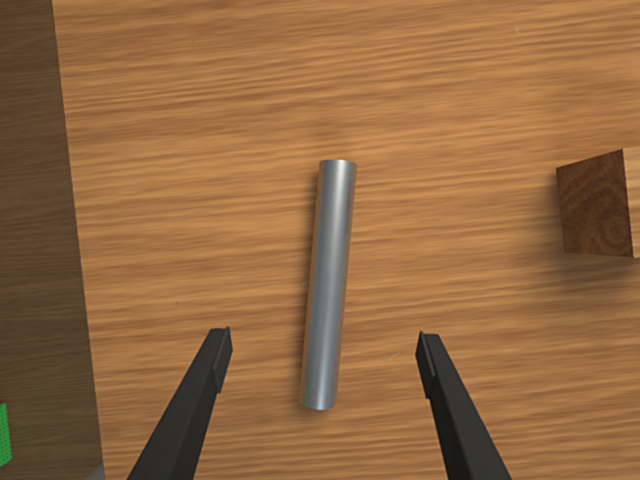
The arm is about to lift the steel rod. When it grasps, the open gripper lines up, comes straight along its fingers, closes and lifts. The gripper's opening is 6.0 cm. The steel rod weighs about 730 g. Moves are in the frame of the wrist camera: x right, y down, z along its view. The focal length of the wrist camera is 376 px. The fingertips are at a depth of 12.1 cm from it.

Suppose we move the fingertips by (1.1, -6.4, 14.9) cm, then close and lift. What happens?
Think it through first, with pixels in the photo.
Open fingertips: (295, 194) and (378, 196)
Their height above the table: 0.7 cm
Way in: clear.
The fingers overlap it by 2.6 cm from their tips.
Width at the pads: 2.7 cm
Once gripped, the pads press on it about 5° from head-on.
Weight: about 730 g
Center of mass: (328, 282)
That's more twist than the pads can resist.
Answer: It swings in the fingers, since they grip too far from its center of mass.

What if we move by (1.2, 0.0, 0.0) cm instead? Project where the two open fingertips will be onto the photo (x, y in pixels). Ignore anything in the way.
(269, 338) and (455, 342)

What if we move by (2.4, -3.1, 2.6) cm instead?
(308, 241) and (461, 244)

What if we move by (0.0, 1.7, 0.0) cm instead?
(231, 390) and (417, 395)

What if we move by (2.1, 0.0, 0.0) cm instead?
(294, 338) and (480, 342)

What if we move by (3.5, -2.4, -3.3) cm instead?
(347, 272) and (604, 278)

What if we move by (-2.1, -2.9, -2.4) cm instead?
(130, 252) and (361, 257)

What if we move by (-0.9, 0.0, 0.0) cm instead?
(202, 338) and (388, 343)
